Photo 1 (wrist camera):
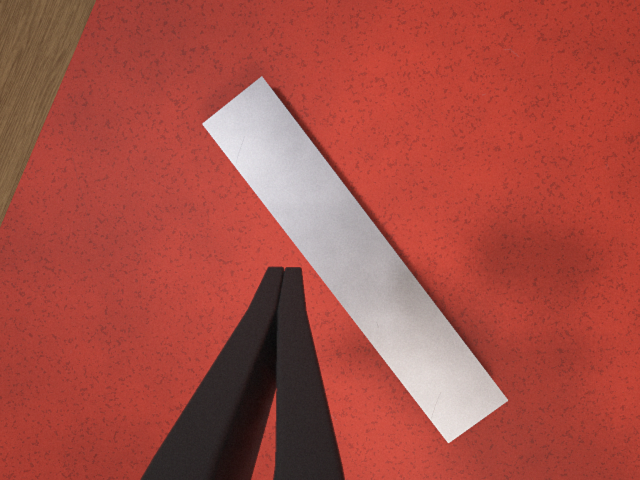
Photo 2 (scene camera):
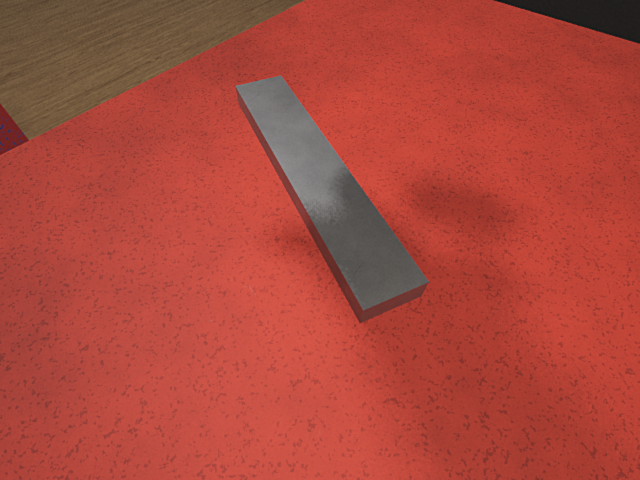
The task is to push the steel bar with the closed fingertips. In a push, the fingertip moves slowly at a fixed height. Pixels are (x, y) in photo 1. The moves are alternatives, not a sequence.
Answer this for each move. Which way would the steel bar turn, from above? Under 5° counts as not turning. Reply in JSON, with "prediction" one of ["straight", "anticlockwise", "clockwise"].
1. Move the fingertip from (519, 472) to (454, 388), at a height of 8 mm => {"prediction": "straight"}
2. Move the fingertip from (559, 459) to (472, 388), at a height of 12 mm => {"prediction": "straight"}
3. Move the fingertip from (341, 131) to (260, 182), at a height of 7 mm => {"prediction": "anticlockwise"}
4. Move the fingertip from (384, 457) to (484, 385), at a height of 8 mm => {"prediction": "anticlockwise"}
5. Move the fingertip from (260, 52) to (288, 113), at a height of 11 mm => {"prediction": "straight"}
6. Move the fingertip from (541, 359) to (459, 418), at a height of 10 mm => {"prediction": "clockwise"}
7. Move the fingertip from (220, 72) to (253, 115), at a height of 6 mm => {"prediction": "straight"}
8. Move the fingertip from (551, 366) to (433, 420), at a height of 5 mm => {"prediction": "clockwise"}
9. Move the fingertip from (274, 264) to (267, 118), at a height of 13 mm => {"prediction": "clockwise"}
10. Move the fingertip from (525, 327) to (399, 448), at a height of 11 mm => {"prediction": "clockwise"}
